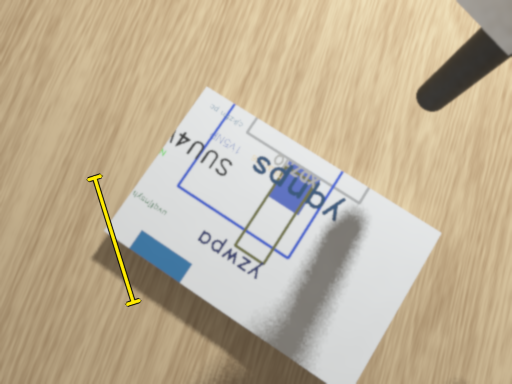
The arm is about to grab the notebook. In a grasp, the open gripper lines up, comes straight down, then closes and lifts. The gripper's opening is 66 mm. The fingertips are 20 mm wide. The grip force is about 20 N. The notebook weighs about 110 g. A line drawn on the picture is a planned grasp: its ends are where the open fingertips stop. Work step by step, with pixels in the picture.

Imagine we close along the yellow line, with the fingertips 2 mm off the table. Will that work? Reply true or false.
Open fingertips: (94, 177) and (133, 302)
Way in: clear.
The fingers overlap it by 9 mm from their tips.
They meet a corner or a slope.
That's too steep for friction to hold.
Answer: false
